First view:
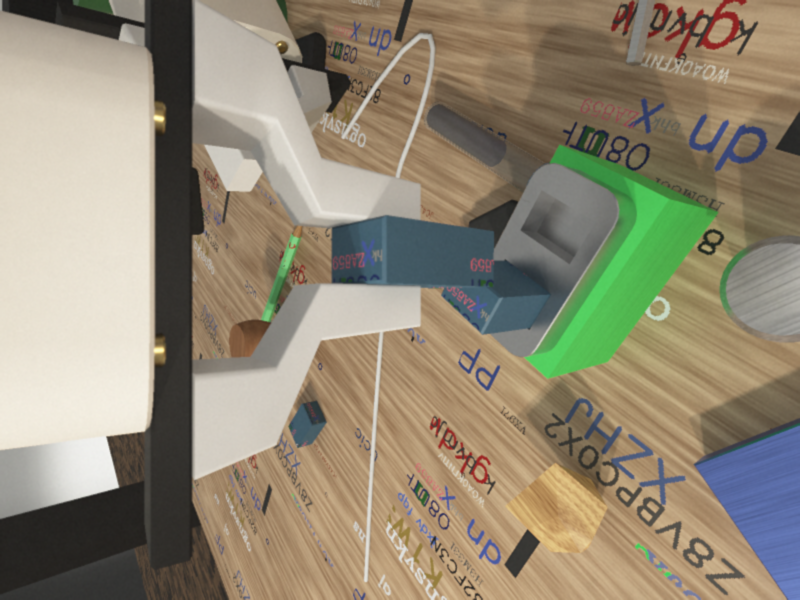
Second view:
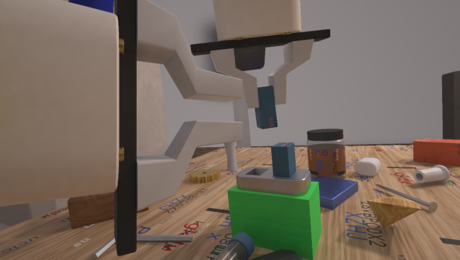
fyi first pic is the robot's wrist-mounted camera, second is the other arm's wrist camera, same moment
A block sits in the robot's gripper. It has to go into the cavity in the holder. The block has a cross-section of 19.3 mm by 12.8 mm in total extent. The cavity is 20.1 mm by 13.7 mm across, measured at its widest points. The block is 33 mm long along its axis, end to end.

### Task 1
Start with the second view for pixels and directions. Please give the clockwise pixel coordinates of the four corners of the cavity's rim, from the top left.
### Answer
[244, 174], [255, 168], [269, 168], [260, 175]

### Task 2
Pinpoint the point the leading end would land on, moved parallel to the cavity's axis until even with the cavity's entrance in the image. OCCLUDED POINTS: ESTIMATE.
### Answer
[270, 171]

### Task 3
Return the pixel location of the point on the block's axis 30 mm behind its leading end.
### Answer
[262, 91]

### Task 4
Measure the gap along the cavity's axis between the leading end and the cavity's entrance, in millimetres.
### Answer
37.3 mm

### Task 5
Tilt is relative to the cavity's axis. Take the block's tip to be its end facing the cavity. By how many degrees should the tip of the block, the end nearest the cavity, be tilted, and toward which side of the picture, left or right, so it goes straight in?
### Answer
2.3° to the left

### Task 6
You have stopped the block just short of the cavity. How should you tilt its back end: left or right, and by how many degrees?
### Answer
Right, 2.3°

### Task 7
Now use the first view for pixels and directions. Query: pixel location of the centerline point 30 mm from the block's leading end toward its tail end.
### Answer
[365, 253]

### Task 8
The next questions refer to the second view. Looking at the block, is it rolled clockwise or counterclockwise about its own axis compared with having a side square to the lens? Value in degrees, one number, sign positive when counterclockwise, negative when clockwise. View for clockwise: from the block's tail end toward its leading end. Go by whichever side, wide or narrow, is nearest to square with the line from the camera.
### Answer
13.2

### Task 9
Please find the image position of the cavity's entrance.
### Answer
[257, 171]

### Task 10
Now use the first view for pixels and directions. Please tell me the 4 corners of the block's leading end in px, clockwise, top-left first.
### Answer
[438, 241], [493, 234], [493, 284], [438, 286]

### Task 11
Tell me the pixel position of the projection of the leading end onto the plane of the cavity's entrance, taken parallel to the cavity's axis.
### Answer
[546, 263]

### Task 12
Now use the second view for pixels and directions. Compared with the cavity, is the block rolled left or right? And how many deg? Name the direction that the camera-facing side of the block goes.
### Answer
right, 35.3 degrees

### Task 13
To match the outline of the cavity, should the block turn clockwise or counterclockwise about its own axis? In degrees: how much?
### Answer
clockwise, 35.3 degrees

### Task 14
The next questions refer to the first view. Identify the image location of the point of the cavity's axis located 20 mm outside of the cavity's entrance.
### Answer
[515, 221]

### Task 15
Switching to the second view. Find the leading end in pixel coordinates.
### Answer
[266, 127]

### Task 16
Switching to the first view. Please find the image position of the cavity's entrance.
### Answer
[555, 226]

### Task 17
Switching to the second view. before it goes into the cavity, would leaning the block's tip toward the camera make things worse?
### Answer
no

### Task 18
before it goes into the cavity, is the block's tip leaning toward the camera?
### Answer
no

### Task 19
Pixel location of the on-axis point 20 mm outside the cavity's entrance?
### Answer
[255, 148]

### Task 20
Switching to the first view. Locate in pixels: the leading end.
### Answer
[464, 261]
